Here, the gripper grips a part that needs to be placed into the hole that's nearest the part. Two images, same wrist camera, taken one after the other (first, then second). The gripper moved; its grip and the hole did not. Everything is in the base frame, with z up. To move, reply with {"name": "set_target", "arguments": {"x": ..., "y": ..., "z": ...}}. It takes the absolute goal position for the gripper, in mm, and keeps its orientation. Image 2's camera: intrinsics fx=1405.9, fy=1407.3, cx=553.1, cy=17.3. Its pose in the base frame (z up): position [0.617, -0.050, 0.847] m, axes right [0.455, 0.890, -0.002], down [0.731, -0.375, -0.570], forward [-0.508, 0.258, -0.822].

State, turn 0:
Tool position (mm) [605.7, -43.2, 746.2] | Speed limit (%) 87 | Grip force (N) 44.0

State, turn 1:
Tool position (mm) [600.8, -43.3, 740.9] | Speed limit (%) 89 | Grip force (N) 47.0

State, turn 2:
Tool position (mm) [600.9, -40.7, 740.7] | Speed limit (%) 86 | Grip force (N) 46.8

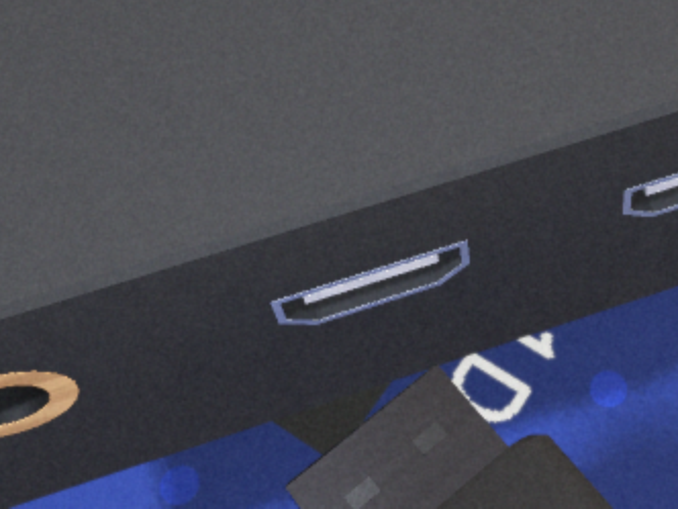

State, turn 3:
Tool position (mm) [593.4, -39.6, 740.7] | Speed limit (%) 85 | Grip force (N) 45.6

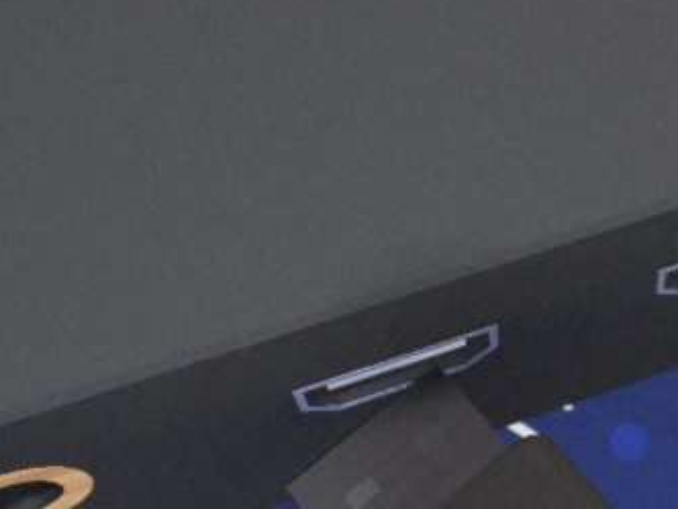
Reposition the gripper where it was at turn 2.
{"name": "set_target", "arguments": {"x": 600.9, "y": -40.7, "z": 740.7}}
